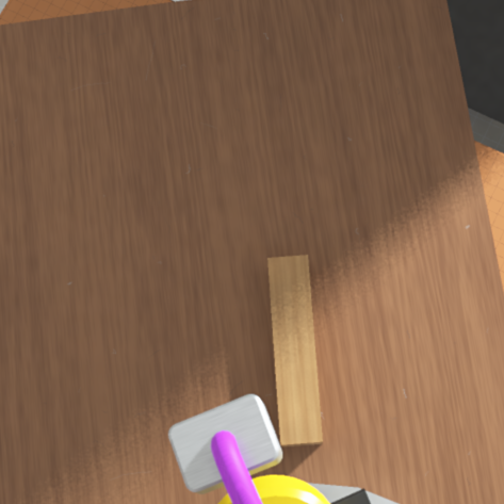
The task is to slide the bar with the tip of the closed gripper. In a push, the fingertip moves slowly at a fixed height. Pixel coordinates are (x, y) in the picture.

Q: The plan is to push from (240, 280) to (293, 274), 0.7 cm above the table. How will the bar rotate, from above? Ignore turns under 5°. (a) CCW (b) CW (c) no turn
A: b
